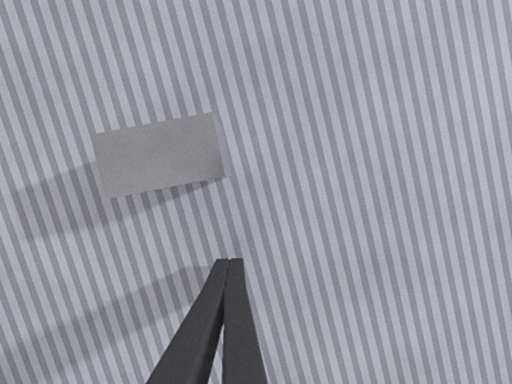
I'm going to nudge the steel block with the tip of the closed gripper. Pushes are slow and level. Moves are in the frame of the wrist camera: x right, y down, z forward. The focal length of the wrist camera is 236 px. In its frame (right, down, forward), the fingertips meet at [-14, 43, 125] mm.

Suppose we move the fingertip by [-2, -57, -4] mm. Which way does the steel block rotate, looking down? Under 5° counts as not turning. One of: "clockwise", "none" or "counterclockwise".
counterclockwise
